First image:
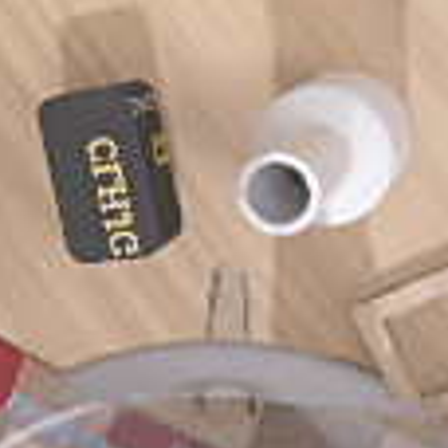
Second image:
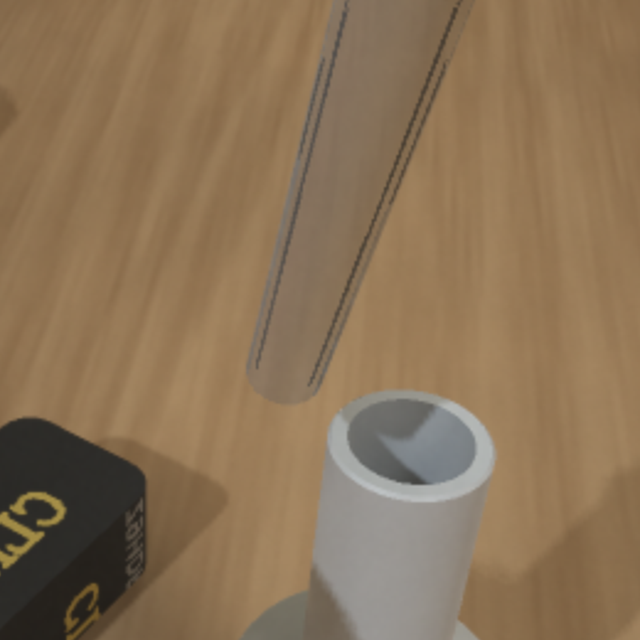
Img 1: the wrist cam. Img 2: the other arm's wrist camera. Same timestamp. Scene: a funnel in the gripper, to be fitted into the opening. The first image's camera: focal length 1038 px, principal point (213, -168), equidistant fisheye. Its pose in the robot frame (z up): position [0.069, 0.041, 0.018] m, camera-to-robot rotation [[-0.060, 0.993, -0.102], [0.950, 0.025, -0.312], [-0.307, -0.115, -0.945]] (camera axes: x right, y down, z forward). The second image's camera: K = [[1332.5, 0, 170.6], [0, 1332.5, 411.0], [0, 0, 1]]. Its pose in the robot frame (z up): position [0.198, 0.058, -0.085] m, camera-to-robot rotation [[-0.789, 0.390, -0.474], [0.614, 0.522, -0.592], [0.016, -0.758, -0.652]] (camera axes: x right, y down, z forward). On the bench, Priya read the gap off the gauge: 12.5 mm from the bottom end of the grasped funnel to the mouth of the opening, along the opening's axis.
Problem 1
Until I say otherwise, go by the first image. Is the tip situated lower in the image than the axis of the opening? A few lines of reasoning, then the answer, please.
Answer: Tip at (230, 276), opening at (277, 193)
Gap along the axis ≈ 12.5 mm
Pushed straight in, it lands at (249, 258)
Its miss has a component of 66.8 px down in the image
Scale that way ≈ 4.89 px/mm
Offset = 66.8 / 4.89 = 13.7 mm
Final answer: Yes
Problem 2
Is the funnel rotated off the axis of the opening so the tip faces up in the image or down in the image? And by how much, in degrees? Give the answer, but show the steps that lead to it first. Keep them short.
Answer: Tip at (230, 276)
50 mm back along its center line: (224, 417)
If it were straight, that would be at (126, 374)
The difference has a component of 36.8 px down in the image
At about 6.24 px/mm, that's 36.8 / 6.24 = 5.9 mm
Its tail end leans asin(5.9 / 50) = 7° that way, so its tip points up in the image
Final answer: Up, 7 degrees
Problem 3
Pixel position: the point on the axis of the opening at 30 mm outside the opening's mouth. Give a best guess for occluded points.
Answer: (232, 232)
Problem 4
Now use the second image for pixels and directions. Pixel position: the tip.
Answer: (284, 372)
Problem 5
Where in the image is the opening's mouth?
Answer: (411, 440)
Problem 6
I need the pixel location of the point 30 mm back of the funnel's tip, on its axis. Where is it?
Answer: (359, 136)
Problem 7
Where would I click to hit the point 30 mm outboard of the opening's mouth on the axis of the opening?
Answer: (458, 177)
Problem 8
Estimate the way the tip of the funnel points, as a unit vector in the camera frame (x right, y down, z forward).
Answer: [-0.11, 0.54, 0.84]
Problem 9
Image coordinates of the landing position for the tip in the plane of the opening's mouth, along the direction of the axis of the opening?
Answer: (275, 472)
